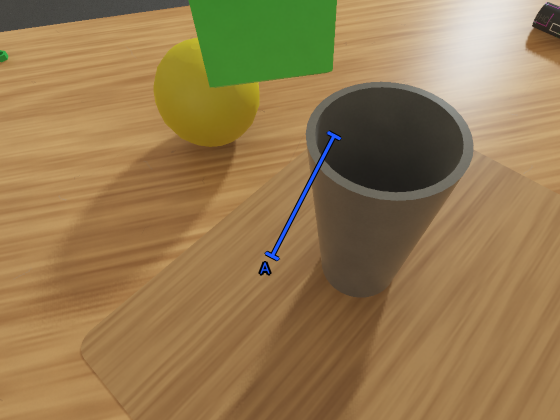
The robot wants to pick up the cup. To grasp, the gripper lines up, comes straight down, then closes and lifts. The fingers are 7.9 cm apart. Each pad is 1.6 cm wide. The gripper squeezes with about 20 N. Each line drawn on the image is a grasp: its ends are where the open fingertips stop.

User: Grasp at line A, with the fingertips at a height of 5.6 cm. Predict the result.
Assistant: It slips out as the fingers close.
